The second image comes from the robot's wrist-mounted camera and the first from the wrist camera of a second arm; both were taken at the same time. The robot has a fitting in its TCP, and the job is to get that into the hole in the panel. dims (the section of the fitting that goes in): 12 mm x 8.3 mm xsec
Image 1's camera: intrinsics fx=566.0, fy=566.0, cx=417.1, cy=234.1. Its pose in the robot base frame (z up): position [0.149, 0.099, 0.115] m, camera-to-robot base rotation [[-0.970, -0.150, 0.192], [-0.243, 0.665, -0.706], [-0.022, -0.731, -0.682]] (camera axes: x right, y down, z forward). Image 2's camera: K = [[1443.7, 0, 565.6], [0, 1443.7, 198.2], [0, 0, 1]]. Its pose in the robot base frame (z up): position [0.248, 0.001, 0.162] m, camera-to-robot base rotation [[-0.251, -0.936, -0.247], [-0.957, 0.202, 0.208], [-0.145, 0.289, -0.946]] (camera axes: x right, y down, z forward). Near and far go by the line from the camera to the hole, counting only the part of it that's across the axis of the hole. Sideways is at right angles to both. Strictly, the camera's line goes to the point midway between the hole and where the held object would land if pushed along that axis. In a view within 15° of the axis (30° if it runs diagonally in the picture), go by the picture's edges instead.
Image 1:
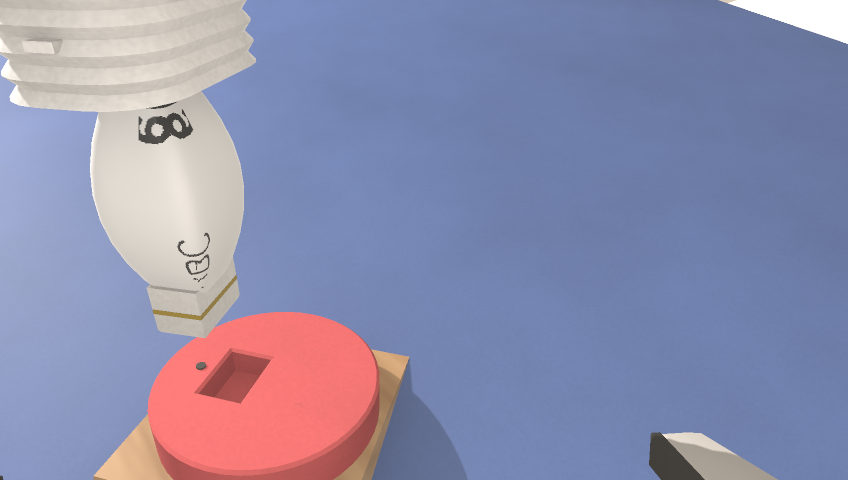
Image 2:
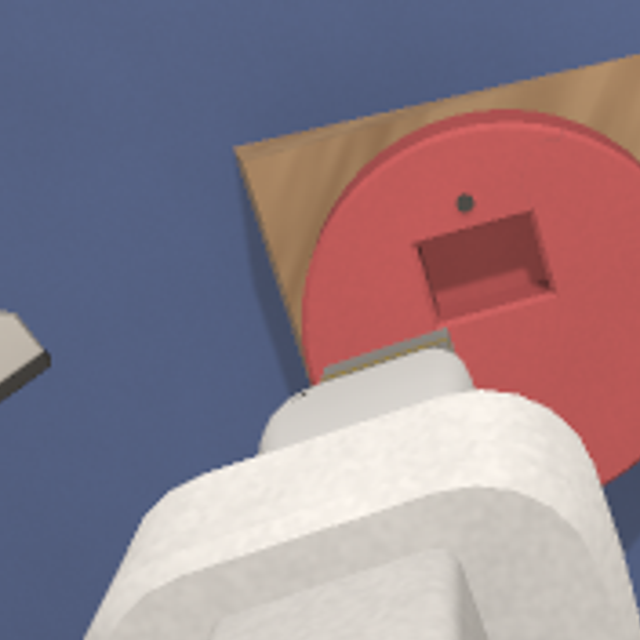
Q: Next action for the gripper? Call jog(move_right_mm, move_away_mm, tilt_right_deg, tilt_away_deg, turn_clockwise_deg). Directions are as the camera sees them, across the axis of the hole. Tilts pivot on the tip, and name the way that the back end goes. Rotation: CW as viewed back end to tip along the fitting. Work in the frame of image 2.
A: jog(8.9, -4.3, 1, 2, 3)
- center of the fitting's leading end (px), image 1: (201, 314)
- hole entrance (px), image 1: (235, 374)
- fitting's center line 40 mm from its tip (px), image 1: (148, 79)
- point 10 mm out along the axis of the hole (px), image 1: (229, 336)
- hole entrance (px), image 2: (484, 270)
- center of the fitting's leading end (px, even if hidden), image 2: (400, 384)
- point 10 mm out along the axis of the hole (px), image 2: (488, 297)
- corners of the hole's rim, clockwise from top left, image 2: (416, 247), (530, 215), (551, 293), (439, 324)
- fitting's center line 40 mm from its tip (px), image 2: (380, 578)
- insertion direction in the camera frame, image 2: [-0.09, -0.23, 0.97]
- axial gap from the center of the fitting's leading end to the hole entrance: 23.1 mm
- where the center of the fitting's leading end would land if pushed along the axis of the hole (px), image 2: (404, 310)
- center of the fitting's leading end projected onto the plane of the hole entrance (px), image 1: (219, 410)

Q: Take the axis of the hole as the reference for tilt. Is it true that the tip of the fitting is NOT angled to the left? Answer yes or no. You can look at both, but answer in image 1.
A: yes

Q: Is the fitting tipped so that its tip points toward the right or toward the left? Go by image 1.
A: Its tip points toward the right.
